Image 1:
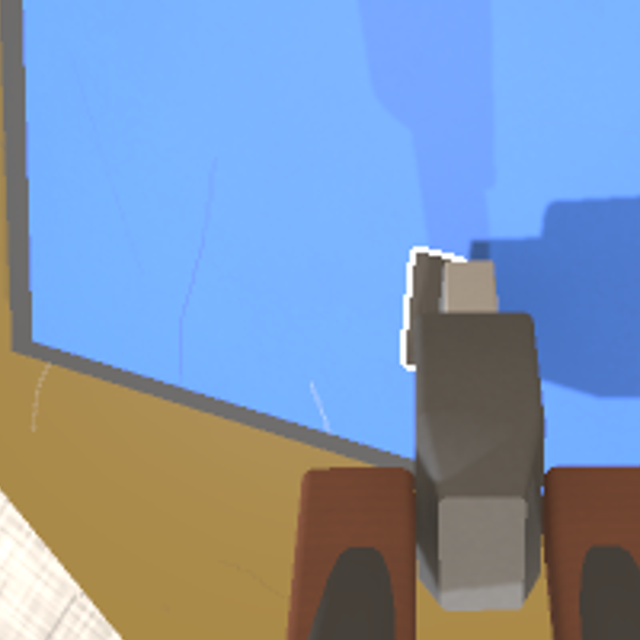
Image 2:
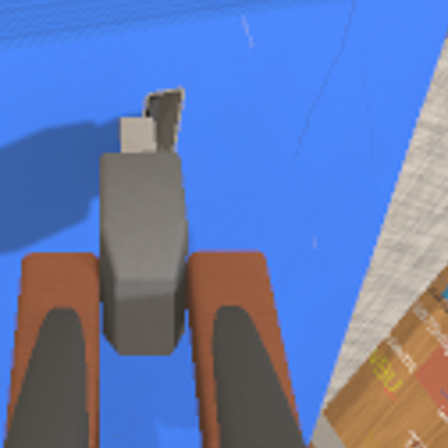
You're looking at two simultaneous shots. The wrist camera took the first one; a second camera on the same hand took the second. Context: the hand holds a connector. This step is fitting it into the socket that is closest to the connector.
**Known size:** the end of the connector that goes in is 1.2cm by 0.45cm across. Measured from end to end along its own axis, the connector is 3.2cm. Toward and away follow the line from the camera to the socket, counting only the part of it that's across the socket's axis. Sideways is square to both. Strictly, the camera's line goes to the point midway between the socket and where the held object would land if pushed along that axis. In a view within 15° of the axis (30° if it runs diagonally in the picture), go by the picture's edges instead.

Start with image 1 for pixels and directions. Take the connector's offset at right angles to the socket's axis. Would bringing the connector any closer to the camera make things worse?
Yes

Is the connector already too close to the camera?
Yes

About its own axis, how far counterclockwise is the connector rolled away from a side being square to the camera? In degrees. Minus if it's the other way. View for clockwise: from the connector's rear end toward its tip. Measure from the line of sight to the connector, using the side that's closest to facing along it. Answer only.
-2.5

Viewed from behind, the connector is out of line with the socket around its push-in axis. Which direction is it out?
Counterclockwise

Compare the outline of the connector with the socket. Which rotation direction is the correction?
Clockwise

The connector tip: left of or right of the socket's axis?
Right

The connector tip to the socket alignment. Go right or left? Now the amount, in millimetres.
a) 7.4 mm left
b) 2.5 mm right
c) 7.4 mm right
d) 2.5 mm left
d

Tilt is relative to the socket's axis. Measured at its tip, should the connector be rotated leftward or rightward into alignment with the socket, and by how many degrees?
Rightward, 22.0°

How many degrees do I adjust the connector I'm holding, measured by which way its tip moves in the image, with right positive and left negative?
22.0°
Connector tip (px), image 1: (469, 314)
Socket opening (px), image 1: (433, 314)
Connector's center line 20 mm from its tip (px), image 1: (476, 453)
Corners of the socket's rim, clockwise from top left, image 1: (415, 249), (465, 262), (452, 377), (404, 363)
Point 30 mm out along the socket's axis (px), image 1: (295, 479)
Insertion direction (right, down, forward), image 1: [0.39, -0.38, 0.84]
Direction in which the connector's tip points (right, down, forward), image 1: [0.02, -0.51, 0.86]
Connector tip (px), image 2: (136, 152)
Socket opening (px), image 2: (159, 129)
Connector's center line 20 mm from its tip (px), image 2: (141, 248)
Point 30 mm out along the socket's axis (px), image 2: (267, 284)
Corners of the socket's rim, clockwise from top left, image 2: (148, 95), (182, 89), (170, 160), (138, 167)
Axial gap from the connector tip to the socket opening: 1.6 mm
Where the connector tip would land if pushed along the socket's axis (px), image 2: (132, 145)
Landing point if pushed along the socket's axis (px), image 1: (474, 306)

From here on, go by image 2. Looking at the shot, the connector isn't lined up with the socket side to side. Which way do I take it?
Right

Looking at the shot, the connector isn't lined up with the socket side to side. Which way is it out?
Left
